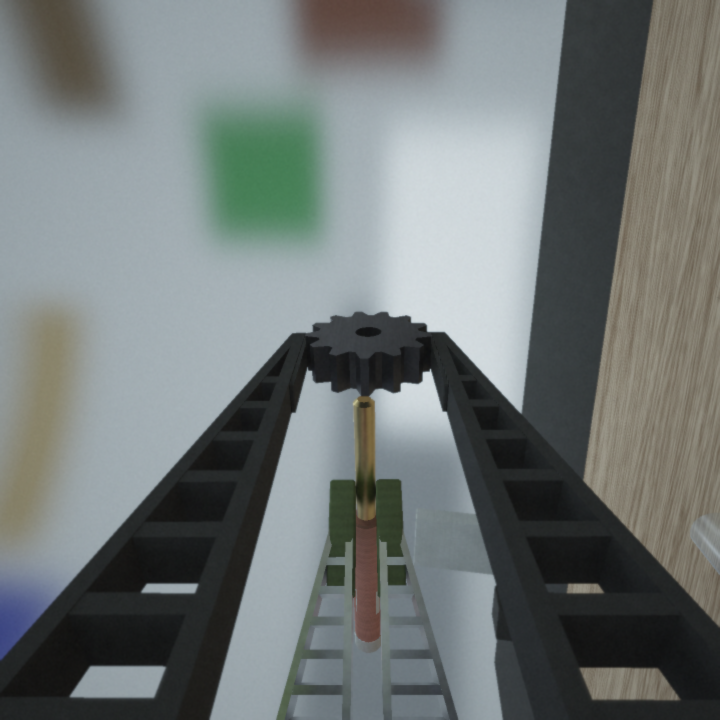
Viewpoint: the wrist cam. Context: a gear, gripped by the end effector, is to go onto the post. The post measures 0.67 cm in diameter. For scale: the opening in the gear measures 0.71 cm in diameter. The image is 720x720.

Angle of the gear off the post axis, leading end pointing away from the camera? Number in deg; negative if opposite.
0

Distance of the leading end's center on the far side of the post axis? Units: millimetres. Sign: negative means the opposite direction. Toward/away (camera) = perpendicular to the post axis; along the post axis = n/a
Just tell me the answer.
-6.9

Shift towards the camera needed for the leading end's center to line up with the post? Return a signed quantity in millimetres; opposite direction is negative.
-6.9

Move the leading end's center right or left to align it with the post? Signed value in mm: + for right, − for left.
-1.6

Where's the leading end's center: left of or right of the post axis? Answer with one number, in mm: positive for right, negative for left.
1.6
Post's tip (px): (364, 398)
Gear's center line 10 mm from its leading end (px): (368, 332)
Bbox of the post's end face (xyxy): [357, 395, 370, 402]
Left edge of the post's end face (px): (357, 398)
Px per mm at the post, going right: 3.3
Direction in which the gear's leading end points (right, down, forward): [0.03, 0.90, 0.43]
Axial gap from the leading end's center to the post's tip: 14.2 mm
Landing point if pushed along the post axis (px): (369, 410)
